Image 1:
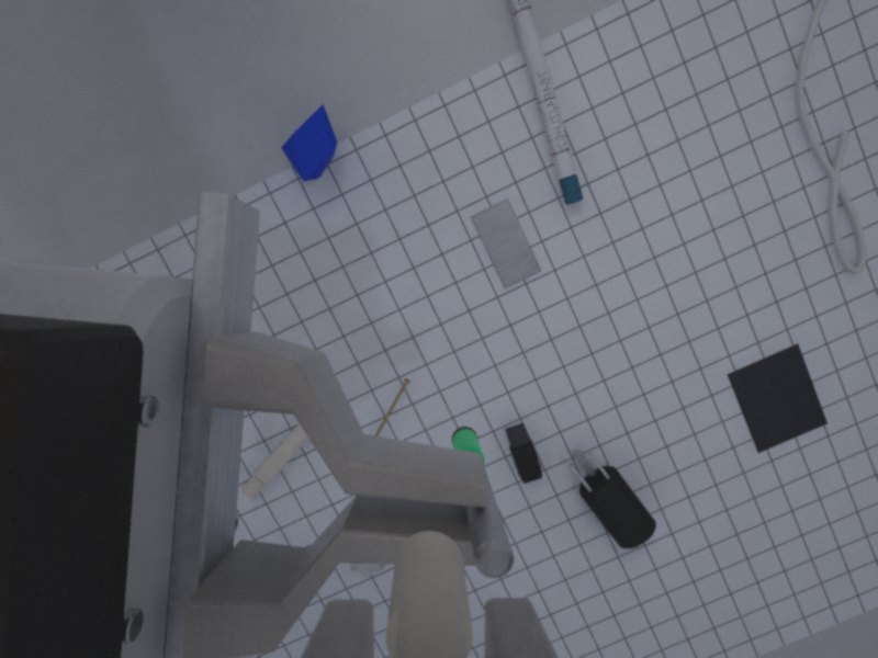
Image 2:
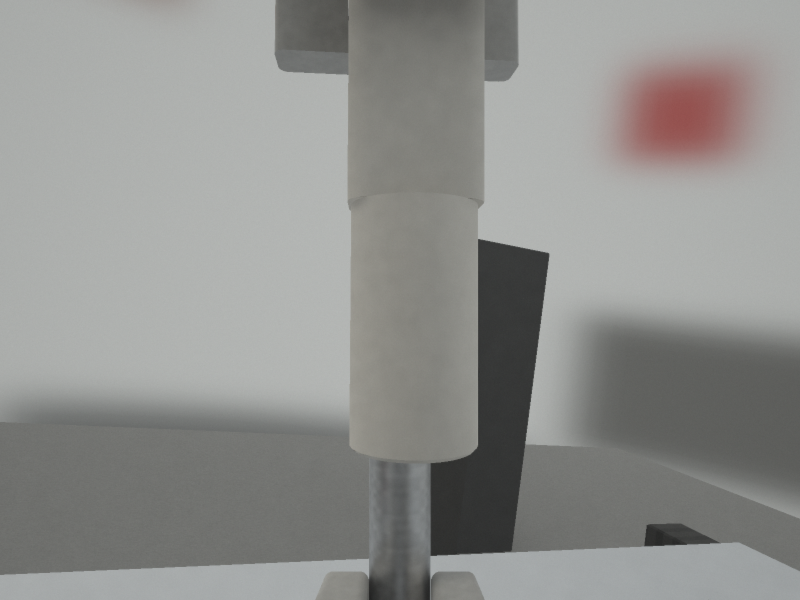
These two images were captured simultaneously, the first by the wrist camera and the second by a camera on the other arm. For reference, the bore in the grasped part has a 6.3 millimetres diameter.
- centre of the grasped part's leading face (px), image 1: (429, 563)
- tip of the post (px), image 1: (494, 561)
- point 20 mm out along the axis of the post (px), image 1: (513, 636)
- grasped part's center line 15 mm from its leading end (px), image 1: (429, 617)
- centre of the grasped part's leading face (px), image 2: (413, 446)
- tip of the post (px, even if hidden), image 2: (399, 423)
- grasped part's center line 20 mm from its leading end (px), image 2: (414, 196)
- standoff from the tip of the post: 0.2 mm
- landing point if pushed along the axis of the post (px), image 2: (413, 449)
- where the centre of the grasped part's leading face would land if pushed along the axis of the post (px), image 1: (429, 563)

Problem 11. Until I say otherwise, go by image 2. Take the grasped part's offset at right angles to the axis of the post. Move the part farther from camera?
Yes

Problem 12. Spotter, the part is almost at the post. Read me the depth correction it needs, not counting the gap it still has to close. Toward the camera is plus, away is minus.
-9.8 mm

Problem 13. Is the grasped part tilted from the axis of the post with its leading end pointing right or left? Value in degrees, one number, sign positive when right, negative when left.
-0.4

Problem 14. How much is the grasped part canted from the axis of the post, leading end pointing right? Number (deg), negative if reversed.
-0.4

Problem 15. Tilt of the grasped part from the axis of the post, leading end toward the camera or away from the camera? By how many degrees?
toward, 0.5°

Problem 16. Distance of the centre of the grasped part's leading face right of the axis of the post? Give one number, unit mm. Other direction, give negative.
1.2

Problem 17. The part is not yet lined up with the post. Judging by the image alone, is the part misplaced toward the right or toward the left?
Toward the right
